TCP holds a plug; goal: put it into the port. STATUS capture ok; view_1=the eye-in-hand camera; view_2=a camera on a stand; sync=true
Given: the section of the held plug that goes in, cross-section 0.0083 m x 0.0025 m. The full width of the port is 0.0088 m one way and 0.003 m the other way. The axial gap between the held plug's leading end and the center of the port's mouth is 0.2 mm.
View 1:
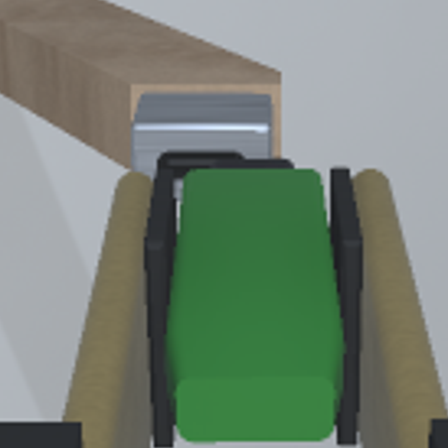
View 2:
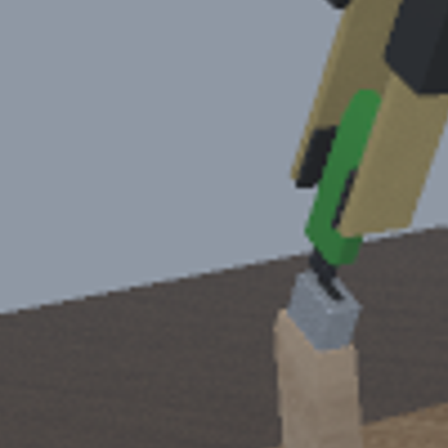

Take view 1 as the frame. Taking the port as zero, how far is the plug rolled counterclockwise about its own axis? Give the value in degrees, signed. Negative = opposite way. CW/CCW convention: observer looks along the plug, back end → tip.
1
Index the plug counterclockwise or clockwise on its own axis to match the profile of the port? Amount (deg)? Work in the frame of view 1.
1 deg clockwise
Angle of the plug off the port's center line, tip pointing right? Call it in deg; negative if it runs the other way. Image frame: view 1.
-1
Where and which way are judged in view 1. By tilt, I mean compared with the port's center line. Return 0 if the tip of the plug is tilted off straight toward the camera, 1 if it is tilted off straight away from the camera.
0
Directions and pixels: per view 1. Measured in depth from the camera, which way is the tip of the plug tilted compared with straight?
Toward the camera
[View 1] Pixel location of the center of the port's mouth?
(201, 165)
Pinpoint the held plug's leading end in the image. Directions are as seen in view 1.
(252, 169)
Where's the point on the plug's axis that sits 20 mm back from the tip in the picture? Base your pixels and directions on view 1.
(253, 257)
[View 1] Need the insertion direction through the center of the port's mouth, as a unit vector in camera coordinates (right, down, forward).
[0.02, -0.39, 0.92]
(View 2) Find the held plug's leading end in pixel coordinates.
(320, 273)
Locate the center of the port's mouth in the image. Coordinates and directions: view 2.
(330, 289)
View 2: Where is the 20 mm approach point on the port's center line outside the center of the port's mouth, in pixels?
(354, 215)
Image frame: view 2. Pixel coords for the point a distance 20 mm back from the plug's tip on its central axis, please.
(345, 199)
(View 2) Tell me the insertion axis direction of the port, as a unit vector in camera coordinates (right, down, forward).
[-0.33, 0.78, 0.54]
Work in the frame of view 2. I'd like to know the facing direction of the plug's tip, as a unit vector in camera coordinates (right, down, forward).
[-0.34, 0.79, 0.51]
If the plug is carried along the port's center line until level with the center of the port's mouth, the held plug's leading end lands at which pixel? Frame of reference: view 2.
(319, 274)
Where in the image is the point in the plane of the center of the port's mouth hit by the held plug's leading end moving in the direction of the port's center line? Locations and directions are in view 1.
(252, 168)
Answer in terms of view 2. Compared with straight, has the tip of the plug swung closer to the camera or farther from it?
closer
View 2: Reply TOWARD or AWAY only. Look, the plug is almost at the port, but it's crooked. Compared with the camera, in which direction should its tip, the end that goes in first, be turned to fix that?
AWAY
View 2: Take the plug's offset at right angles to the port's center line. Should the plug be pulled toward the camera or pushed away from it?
pulled
